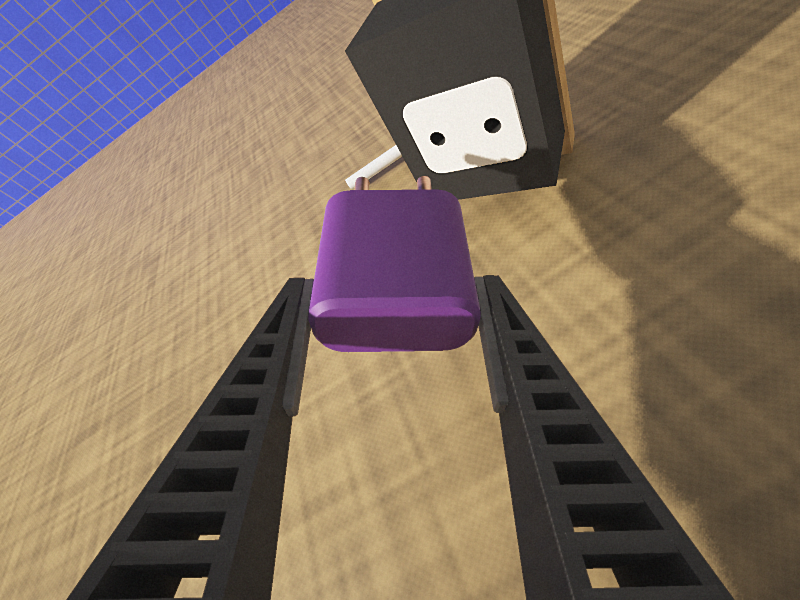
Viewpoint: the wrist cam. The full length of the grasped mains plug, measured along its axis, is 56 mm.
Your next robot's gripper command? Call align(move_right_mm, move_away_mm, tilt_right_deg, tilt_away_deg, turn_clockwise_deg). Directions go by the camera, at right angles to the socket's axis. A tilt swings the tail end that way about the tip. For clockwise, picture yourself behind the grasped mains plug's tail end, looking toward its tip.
align(15.3, -7.5, -15, 15, -26)

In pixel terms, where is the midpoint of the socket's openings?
(463, 132)

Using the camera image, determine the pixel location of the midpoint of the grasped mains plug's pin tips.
(393, 181)

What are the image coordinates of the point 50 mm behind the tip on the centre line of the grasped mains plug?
(394, 308)

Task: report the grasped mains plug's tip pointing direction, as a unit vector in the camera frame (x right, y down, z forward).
[-0.02, -0.77, 0.63]

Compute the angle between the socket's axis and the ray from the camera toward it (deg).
38°

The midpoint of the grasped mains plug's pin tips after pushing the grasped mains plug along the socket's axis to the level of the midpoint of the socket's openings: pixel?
(414, 132)

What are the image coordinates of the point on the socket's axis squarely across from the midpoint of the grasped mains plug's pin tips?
(446, 184)
